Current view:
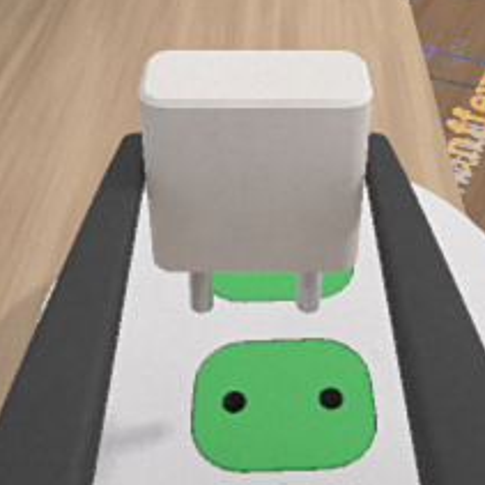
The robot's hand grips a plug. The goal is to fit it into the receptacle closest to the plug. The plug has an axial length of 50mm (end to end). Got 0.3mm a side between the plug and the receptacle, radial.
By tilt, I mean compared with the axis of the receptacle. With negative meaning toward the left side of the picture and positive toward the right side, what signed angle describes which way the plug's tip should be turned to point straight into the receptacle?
+3°

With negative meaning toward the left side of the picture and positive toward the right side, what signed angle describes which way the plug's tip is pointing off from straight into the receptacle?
-3°

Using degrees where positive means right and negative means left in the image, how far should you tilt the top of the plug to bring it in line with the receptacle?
-3°

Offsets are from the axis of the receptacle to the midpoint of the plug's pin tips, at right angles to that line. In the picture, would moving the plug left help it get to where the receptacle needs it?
No
